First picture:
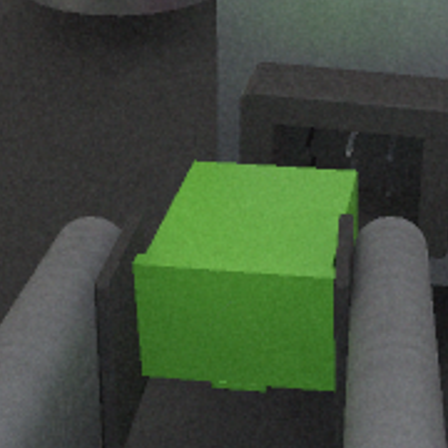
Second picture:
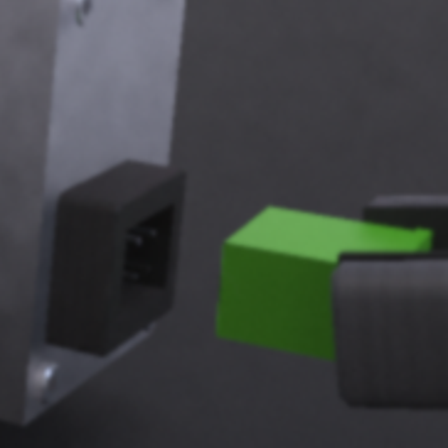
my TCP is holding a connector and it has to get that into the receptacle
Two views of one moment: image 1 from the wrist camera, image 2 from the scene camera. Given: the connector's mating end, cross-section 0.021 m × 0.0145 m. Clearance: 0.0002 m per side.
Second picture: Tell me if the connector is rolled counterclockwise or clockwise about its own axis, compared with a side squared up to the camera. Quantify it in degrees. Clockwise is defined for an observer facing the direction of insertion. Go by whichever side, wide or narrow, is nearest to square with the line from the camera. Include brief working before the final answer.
Across its leading end, its midline runs from x=237, y=315 to x=245, y=223
Square to the camera, that would run from x=233, y=317 to x=250, y=222
So it's rolled about 19° counterclockwise
Answer: counterclockwise, 19°

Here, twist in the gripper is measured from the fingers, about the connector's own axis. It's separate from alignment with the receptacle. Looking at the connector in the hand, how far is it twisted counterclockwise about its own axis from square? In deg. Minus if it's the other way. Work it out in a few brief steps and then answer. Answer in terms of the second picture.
Across its leading end, its midline runs from x=237, y=315 to x=245, y=223
Square in the fingers, that would run from x=237, y=315 to x=245, y=223
So it's rolled about 0°
Answer: 0

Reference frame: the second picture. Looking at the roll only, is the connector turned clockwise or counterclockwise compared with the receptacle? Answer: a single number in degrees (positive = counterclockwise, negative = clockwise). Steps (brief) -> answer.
Across its leading end, its midline runs from x=237, y=315 to x=245, y=223
Matched to the receptacle, that would run from x=237, y=316 to x=246, y=223
So it's rolled about 2° counterclockwise
Answer: 2

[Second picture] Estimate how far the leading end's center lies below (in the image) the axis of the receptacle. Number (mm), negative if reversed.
-1.5

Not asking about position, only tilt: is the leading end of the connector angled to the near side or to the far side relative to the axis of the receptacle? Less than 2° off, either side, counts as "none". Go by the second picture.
none

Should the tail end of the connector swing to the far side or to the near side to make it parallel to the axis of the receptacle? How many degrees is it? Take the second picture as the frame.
0°

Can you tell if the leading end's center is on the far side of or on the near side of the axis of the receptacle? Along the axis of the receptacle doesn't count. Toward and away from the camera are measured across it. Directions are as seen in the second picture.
near side

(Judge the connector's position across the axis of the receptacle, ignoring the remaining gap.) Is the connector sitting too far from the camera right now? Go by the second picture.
No

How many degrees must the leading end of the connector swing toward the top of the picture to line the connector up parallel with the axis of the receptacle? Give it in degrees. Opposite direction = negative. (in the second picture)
1
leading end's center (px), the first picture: x=277, y=214
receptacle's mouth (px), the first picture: x=345, y=177
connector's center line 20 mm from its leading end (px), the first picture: x=243, y=306
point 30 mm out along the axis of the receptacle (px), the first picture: x=310, y=304
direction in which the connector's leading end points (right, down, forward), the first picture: [0.11, -0.36, 0.93]
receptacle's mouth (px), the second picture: x=147, y=260
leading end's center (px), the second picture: x=241, y=269
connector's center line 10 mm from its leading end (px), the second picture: x=308, y=282
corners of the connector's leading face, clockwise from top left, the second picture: x=223, y=241, x=267, y=206, x=259, y=296, x=214, y=336
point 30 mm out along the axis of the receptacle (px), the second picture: x=339, y=299
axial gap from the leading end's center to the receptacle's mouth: 16.9 mm
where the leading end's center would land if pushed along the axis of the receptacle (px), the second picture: x=133, y=248
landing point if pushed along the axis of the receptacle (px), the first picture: x=299, y=150
